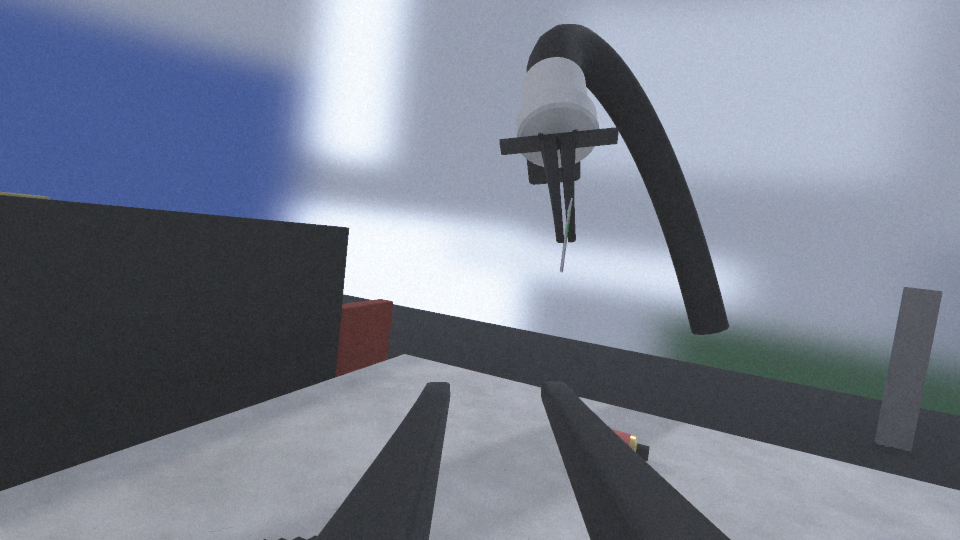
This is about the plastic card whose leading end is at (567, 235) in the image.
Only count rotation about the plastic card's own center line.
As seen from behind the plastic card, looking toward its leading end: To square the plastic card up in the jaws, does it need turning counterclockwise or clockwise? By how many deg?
Clockwise, 10 degrees
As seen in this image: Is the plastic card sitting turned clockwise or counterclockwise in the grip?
Clockwise
